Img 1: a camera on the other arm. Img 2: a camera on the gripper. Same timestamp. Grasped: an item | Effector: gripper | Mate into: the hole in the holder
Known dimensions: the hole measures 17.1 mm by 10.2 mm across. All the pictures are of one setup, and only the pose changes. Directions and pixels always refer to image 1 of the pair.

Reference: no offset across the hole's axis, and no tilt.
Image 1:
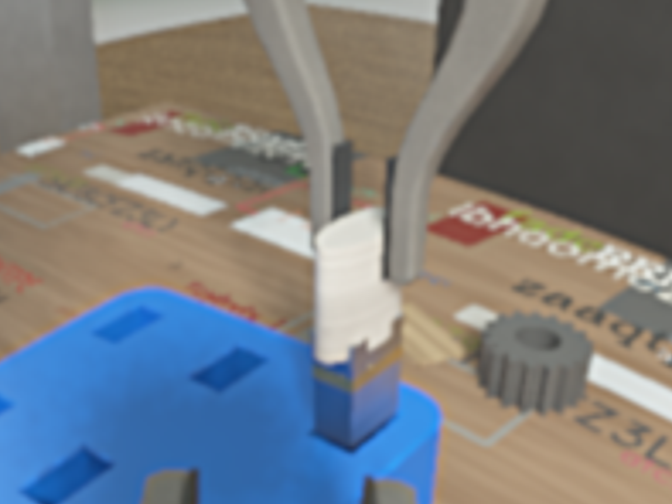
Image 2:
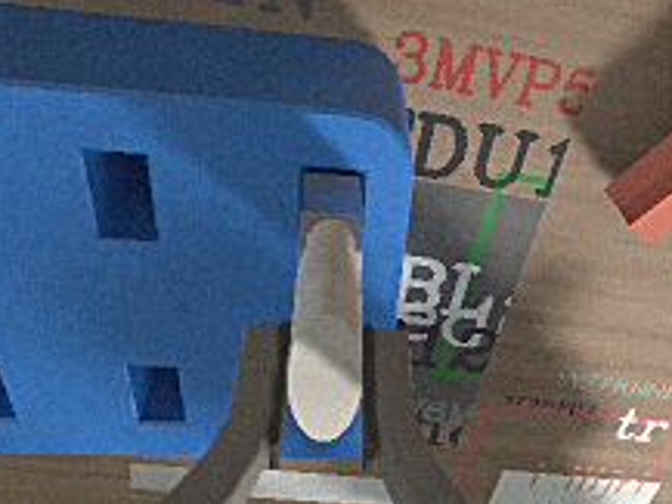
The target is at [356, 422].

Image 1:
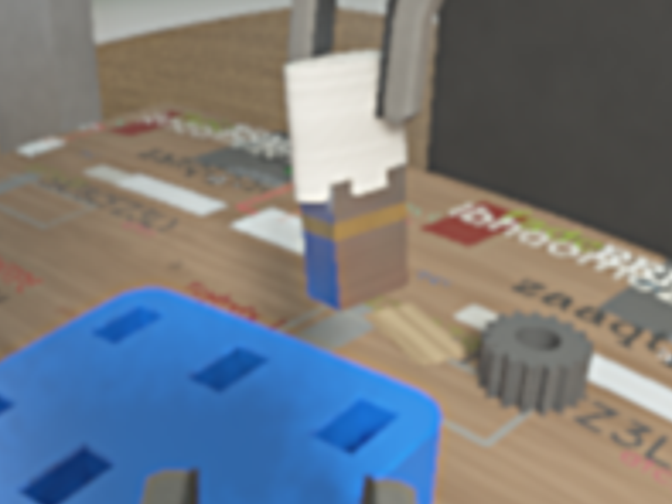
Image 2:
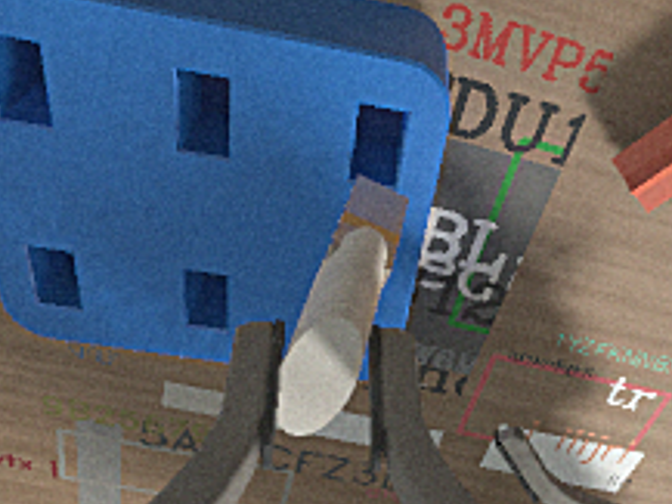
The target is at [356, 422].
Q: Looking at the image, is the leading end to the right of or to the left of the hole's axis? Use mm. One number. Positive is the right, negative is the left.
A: 0
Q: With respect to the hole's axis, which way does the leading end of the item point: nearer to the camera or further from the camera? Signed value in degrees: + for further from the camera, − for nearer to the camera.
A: -4
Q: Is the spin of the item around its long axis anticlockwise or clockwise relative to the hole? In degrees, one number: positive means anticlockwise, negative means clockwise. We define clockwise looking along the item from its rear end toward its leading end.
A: -14
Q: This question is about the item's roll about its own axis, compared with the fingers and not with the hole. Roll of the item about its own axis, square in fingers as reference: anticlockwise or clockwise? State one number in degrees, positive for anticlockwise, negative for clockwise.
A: -18
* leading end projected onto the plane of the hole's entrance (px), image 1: [355, 422]

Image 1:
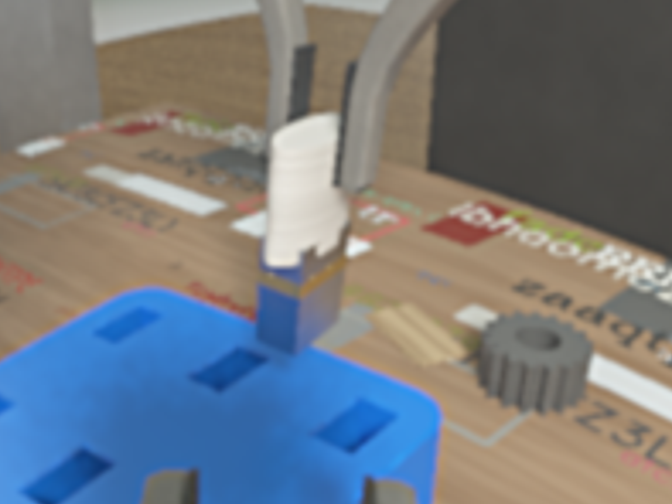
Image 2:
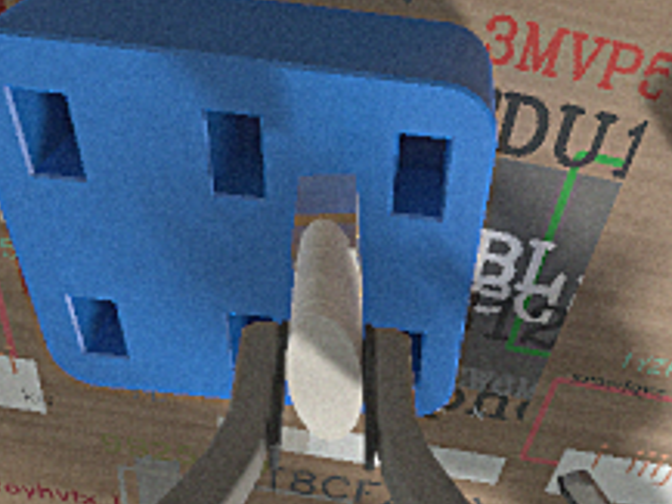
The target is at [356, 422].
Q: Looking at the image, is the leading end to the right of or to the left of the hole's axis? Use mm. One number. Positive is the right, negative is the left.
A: -12
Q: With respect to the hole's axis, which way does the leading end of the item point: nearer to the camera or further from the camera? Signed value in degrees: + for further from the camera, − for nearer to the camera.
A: 4
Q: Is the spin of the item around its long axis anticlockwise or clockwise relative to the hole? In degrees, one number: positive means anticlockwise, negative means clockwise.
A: 6
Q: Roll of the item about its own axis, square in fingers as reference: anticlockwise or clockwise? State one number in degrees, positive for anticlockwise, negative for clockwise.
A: 7
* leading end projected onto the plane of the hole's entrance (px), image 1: [299, 398]

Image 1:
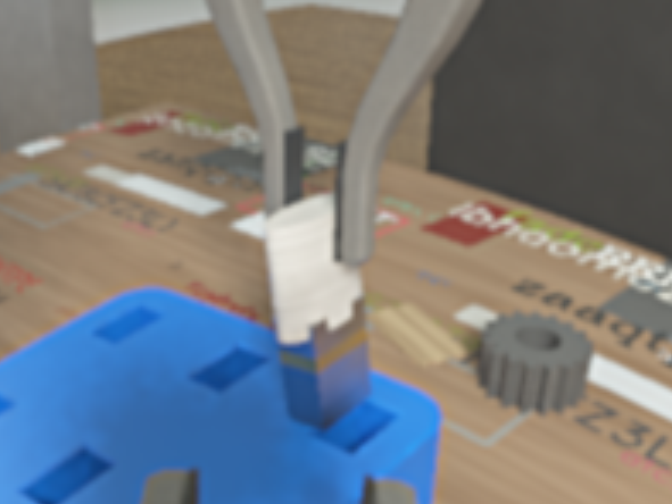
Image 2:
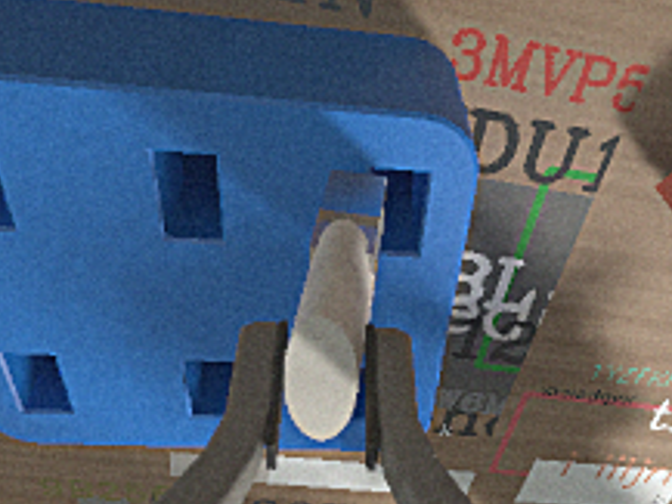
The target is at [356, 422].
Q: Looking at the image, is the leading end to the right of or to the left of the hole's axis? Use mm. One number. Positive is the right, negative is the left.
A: -5
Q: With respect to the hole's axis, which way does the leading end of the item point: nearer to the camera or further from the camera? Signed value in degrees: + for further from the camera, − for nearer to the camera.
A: -4
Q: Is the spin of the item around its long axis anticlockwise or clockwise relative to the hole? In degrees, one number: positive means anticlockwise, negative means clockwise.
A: 0
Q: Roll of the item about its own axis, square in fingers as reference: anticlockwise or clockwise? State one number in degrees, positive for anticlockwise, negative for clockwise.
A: 0
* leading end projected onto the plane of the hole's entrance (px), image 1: [330, 410]

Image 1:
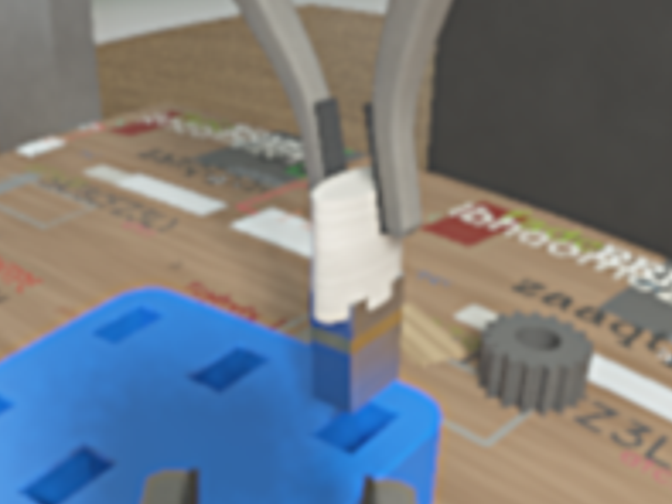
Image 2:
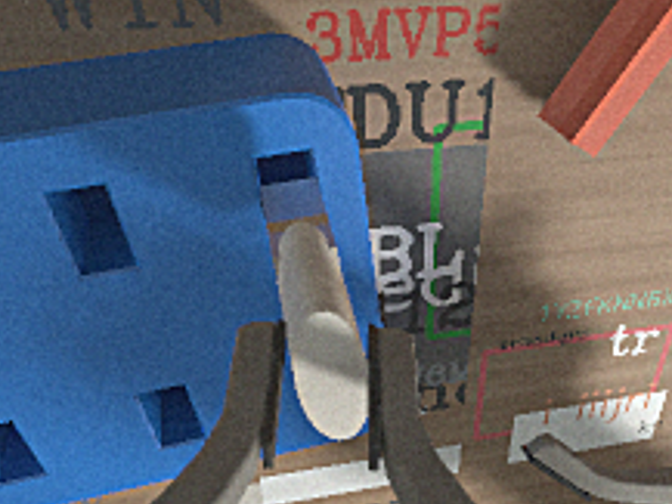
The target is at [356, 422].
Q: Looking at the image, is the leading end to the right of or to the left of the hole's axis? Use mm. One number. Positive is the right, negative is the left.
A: 0
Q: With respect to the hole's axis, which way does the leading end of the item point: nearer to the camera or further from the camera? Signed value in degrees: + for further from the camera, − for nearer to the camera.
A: 0
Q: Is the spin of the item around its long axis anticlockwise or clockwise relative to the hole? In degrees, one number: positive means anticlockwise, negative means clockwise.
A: 0
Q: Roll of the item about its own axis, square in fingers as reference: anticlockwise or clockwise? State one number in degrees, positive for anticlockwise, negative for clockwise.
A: 11
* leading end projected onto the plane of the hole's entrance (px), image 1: [355, 423]
